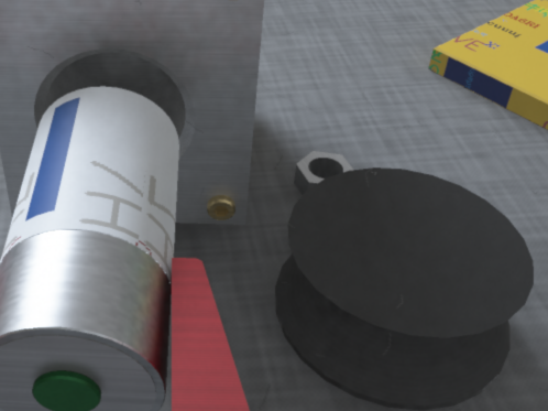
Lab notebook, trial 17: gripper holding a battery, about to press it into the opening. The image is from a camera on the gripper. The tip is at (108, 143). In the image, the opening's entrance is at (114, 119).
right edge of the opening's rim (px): (183, 131)
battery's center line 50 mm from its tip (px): (67, 388)
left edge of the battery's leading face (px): (38, 131)
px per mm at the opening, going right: 5.0
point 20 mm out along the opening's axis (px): (103, 185)
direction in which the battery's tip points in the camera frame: [0.08, -0.65, 0.76]
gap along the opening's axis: 12 mm
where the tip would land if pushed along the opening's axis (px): (114, 105)
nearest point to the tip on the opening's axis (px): (108, 156)
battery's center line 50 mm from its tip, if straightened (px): (68, 378)
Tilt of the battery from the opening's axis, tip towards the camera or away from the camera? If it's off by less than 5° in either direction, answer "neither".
neither
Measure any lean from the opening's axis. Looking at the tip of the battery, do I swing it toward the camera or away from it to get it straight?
Away
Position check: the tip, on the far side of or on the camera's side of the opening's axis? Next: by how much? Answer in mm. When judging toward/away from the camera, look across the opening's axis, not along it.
camera's side, 3 mm
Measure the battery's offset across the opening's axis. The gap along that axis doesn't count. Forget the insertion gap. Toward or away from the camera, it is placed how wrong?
Too much toward the camera
